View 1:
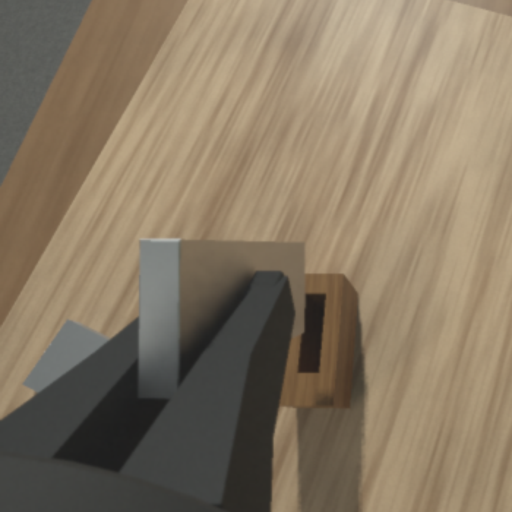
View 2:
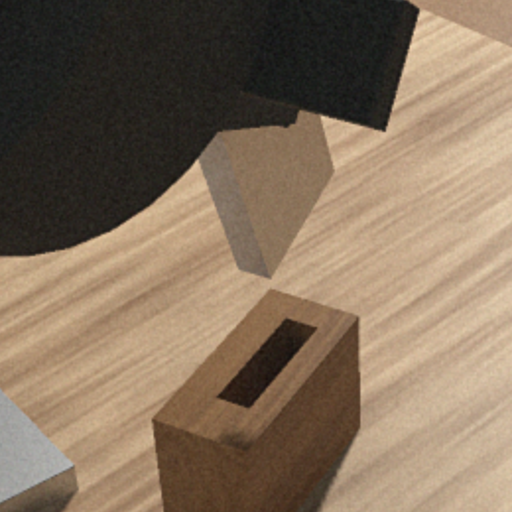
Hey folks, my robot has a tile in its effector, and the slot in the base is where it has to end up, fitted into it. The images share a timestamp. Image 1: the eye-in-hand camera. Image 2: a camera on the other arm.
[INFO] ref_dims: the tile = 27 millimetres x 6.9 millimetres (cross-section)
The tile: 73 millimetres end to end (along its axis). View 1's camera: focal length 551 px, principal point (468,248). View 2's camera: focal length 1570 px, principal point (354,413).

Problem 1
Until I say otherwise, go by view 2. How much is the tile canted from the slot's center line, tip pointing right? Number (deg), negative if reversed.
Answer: 10
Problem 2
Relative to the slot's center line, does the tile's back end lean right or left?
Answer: Left
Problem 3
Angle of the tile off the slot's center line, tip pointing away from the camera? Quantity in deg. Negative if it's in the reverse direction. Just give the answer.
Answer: 15
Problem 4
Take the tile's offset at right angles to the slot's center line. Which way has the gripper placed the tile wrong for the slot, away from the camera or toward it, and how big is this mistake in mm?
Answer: Away from the camera, 7.5 mm.
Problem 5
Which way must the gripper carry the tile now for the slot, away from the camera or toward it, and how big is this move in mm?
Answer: Toward the camera, 7.5 mm.
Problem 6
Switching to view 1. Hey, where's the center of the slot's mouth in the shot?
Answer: (312,332)
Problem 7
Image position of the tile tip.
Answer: (293,287)
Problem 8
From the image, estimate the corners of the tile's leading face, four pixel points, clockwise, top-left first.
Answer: (282,242), (305,242), (304,332), (281,331)
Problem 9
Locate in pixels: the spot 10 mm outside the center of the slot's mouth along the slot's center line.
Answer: (304,327)
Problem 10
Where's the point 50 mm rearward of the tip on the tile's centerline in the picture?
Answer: (219,304)
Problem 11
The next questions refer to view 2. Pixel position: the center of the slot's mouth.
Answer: (268,361)
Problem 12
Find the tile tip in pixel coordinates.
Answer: (287,220)
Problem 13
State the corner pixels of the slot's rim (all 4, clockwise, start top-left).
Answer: (286,317), (318,327), (249,409), (215,397)
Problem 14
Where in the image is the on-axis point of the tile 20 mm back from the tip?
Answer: (265,148)
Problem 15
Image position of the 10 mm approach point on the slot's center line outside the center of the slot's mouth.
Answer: (265,321)
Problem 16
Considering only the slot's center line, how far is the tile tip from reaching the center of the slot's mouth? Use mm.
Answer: 27.8 mm
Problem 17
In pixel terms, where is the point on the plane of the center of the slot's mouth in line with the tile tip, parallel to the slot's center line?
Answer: (293,336)
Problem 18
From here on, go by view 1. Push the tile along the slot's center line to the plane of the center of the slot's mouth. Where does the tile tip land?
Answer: (316,306)
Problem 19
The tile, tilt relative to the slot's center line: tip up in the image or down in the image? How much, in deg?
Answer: Up, 18°
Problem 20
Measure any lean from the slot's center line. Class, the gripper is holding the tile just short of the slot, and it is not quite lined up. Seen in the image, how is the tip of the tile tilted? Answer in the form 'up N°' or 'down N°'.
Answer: up 18°
